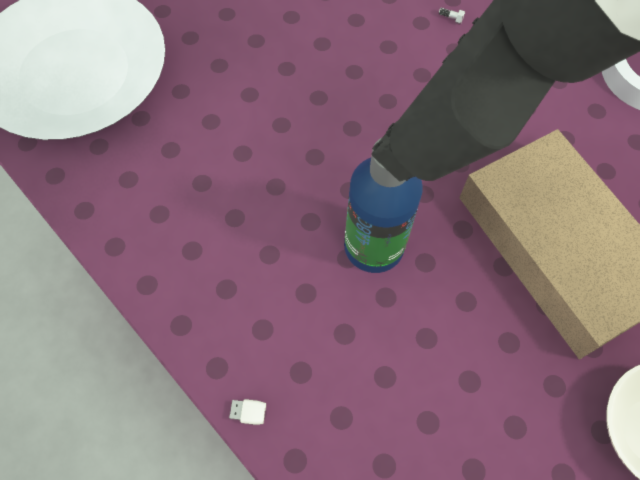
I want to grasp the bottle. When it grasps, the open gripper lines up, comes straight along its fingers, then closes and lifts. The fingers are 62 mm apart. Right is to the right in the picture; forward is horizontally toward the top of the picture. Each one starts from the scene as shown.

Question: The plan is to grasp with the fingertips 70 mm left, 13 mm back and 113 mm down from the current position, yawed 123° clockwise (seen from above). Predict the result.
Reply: The fingers miss it, and close on air.

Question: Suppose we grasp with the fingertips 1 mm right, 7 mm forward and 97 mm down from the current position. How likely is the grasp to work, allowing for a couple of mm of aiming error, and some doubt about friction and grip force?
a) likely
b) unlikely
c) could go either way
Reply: c

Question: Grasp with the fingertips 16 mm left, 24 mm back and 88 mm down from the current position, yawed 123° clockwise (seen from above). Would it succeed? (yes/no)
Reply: no

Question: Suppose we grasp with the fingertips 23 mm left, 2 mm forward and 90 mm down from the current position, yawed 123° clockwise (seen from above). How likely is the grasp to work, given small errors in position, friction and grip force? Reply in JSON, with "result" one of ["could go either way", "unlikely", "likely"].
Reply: {"result": "unlikely"}

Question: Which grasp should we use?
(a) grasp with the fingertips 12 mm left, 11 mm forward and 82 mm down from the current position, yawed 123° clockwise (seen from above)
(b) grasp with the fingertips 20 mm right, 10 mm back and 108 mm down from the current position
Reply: (a)

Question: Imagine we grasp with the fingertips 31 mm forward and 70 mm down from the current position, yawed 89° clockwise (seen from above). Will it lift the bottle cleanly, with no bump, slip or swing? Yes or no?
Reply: No

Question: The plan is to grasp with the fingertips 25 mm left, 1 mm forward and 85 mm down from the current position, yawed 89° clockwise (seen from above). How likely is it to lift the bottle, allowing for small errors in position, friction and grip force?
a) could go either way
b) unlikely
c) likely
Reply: b

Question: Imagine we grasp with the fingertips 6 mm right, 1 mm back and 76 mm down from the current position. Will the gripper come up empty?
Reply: Yes
